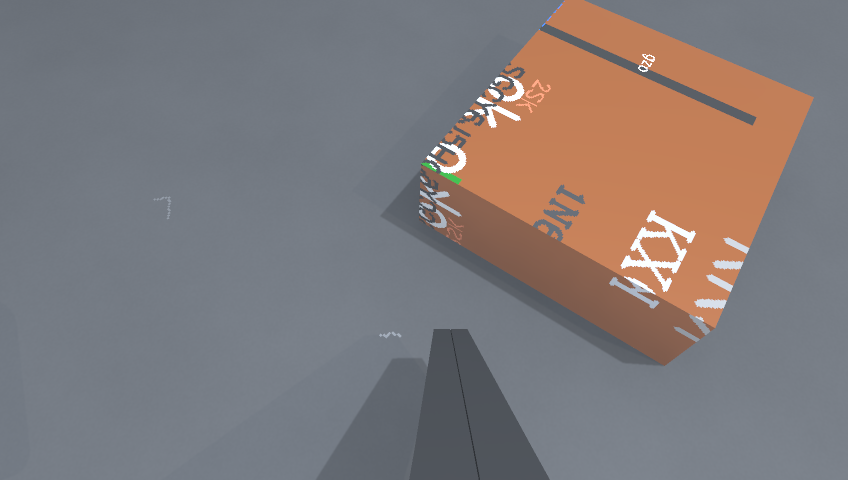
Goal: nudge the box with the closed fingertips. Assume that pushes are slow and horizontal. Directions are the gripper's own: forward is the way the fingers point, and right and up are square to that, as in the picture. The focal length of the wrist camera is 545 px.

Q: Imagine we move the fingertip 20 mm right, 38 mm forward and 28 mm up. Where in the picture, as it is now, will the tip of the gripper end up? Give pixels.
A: [513, 186]

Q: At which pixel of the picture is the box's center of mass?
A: [612, 160]

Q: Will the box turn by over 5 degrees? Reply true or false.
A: true

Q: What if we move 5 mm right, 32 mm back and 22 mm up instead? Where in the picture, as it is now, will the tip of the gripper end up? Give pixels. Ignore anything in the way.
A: [495, 353]

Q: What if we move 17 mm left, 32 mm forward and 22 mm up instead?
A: [379, 216]
